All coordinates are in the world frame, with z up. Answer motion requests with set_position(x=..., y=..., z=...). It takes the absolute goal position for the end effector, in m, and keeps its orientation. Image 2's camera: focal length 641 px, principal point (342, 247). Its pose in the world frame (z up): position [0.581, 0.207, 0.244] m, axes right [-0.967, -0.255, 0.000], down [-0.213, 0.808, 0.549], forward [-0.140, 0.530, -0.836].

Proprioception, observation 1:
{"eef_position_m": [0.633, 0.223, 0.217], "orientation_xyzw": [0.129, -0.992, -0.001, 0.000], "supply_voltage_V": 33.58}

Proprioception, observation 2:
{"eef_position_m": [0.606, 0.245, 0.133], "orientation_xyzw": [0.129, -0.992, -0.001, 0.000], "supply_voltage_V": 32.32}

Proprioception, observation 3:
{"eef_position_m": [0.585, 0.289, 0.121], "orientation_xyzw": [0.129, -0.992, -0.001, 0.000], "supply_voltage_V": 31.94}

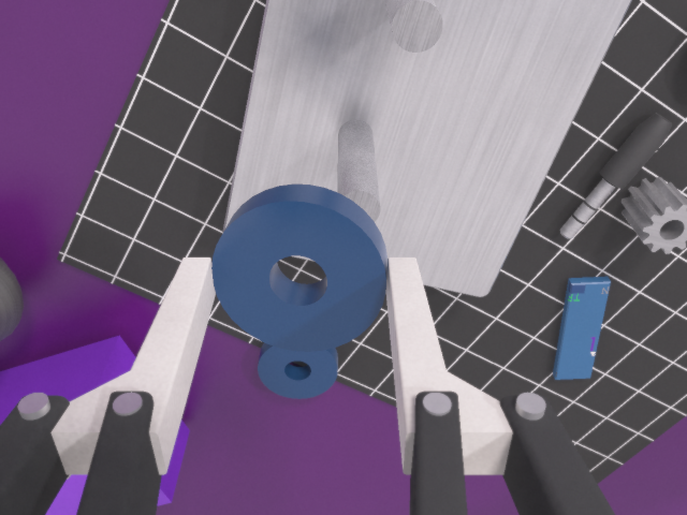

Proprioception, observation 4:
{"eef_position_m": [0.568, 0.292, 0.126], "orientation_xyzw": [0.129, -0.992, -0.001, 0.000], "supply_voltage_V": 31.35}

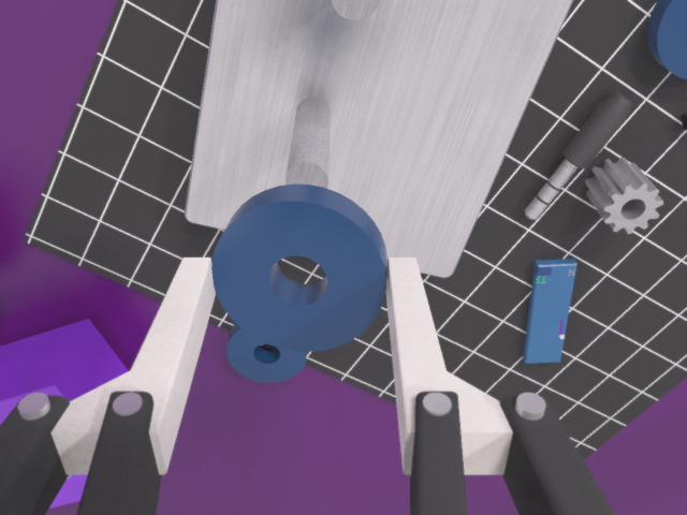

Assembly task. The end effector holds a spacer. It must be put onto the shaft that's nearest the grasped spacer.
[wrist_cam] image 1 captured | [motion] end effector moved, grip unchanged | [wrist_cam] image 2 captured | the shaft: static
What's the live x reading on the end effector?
0.568 m
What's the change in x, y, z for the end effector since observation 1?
[-0.065, 0.069, -0.091]
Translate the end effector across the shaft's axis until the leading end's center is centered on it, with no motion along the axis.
set_position(x=0.569, y=0.294, z=0.126)
